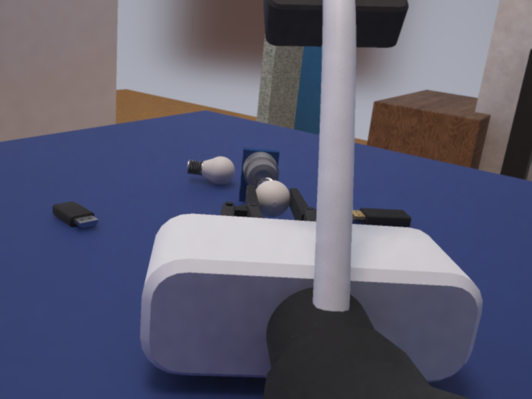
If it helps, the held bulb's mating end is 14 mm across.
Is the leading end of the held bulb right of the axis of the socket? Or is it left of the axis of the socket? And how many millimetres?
right, 0.8 mm

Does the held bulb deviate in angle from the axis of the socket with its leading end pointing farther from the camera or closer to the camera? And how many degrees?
closer, 1.0 deg

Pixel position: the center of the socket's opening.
(263, 179)

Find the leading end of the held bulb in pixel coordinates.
(266, 185)

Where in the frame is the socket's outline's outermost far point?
(265, 188)

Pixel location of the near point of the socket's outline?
(260, 170)

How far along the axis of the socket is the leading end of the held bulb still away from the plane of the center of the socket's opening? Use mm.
Hard to tell at this size: roughly 0 to 45 mm. A closer look would help.

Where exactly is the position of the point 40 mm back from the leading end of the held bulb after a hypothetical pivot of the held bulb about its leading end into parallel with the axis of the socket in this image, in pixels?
(271, 203)

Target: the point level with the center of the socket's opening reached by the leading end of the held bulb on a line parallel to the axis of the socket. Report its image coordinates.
(264, 178)
